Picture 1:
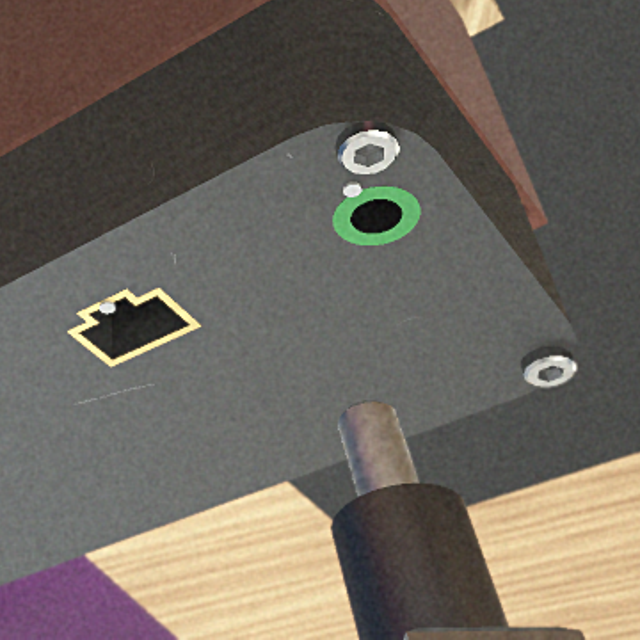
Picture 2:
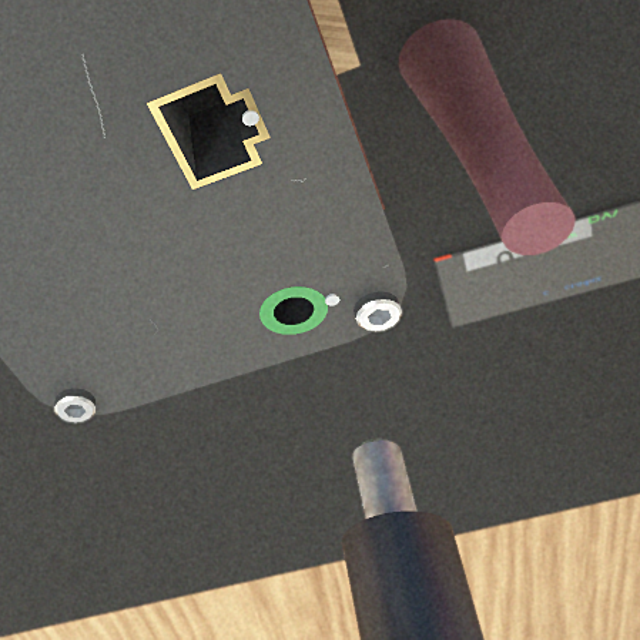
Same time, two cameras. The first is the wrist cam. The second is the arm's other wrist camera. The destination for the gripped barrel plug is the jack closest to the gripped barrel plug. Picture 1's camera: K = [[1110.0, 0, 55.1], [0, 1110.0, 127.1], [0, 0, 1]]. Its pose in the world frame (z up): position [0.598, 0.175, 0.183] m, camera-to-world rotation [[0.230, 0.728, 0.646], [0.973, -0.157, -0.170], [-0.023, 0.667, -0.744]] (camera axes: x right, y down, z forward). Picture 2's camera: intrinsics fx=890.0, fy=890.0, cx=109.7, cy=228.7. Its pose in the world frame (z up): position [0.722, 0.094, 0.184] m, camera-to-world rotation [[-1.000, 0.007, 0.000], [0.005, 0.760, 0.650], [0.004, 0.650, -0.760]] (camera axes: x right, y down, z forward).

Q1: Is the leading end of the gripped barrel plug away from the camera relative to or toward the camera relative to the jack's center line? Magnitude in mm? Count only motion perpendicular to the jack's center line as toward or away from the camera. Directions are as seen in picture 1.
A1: Toward, 4.8 mm

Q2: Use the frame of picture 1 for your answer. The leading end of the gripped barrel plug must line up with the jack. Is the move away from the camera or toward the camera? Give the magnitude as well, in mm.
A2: Away, 4.8 mm

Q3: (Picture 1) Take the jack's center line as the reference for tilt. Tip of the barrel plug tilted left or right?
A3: Left

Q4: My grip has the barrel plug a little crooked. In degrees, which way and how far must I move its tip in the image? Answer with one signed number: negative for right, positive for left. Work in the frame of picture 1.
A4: -4°
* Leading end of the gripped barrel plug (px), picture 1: (364, 411)
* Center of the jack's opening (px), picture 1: (376, 216)
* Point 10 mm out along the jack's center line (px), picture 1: (394, 283)
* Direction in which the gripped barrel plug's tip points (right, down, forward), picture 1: [-0.05, -0.66, 0.75]
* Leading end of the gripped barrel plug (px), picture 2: (375, 447)
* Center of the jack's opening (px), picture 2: (293, 311)
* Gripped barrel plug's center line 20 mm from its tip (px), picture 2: (416, 622)
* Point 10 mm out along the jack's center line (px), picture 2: (305, 363)
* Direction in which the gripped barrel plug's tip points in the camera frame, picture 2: [0.00, -0.71, 0.71]
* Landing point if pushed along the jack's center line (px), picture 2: (329, 280)
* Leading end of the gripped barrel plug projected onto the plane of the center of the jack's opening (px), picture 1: (319, 199)

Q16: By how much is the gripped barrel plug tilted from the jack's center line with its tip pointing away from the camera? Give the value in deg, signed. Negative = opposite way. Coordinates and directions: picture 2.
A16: -4
